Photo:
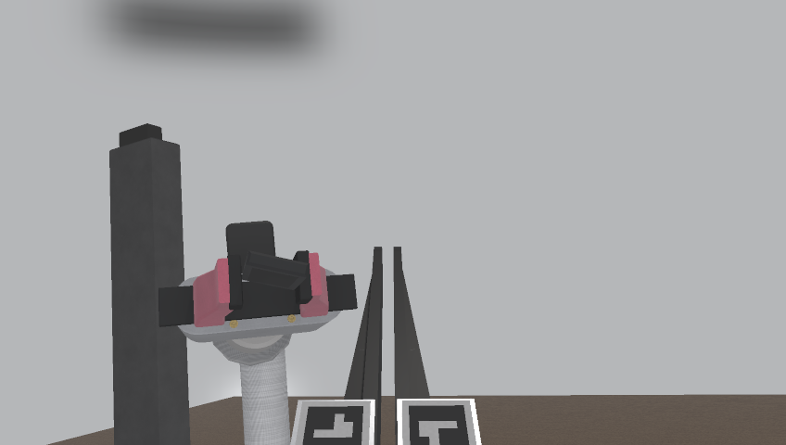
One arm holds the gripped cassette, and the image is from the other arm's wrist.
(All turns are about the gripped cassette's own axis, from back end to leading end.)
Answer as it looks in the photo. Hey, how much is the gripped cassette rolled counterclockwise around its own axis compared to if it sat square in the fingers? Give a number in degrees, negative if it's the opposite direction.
-16
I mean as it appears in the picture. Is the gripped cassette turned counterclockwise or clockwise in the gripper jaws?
clockwise
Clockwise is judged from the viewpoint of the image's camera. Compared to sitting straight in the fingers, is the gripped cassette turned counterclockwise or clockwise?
clockwise
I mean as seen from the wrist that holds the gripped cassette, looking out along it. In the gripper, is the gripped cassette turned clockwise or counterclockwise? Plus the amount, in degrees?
16 degrees counterclockwise
